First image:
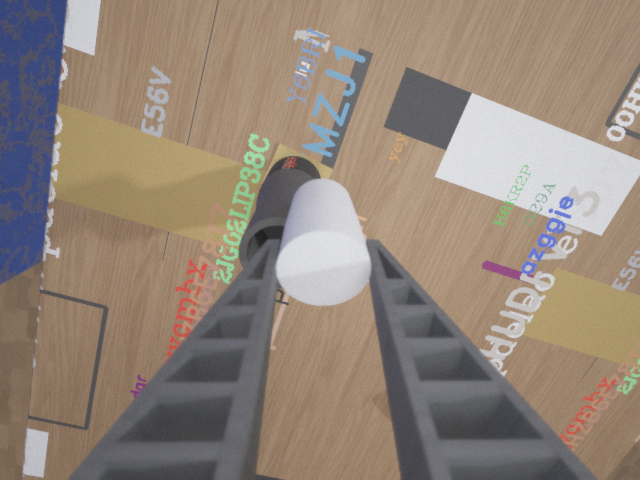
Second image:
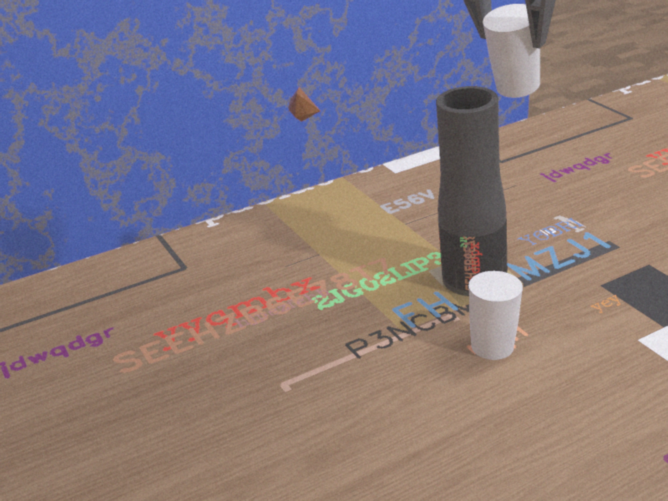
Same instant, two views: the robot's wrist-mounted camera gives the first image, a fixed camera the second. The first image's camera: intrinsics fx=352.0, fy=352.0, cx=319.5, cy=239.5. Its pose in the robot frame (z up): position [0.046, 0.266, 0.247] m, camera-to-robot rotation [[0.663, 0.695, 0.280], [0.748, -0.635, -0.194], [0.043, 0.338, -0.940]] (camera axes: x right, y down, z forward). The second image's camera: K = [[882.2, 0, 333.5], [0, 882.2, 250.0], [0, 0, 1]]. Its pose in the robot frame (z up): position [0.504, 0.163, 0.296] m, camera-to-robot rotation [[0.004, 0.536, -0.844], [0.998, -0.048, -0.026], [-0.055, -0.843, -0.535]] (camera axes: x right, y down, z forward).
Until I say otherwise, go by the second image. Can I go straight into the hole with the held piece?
Not yet. Swing the held piece's rear end 5° to the right and 8° further from the camera, pivoting on its tip. Move the held piece 26 mm to the left and 8 mm nearer to the camera. Then push it straight in.
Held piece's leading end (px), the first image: (321, 206)
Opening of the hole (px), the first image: (278, 255)
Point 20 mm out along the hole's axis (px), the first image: (272, 280)
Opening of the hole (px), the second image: (466, 98)
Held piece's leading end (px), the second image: (518, 85)
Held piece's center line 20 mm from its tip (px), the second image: (514, 51)
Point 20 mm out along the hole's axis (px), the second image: (465, 62)
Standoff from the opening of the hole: 2 mm
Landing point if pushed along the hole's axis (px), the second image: (518, 89)
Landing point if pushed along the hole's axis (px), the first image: (321, 204)
